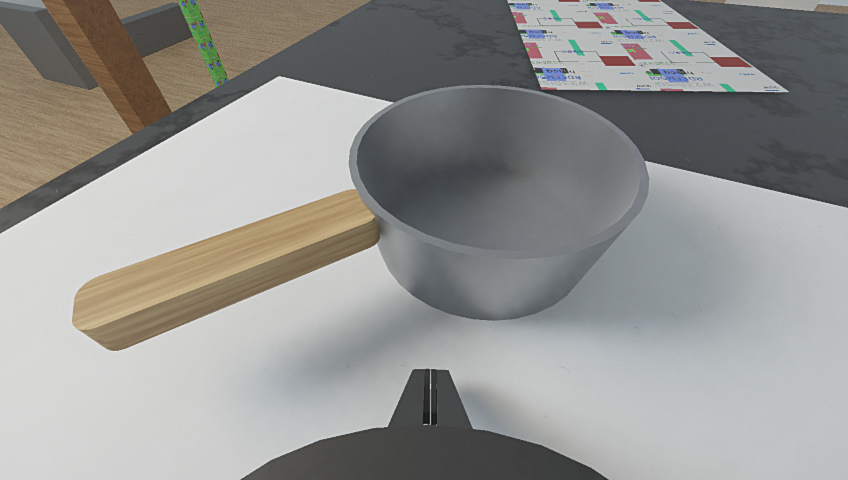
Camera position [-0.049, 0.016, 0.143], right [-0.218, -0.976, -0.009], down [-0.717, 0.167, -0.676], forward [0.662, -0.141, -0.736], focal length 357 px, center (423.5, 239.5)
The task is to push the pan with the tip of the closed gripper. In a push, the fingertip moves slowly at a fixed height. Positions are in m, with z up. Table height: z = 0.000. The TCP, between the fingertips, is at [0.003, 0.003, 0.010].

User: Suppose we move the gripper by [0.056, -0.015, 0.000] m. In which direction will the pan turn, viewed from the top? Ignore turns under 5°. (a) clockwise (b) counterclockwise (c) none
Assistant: a
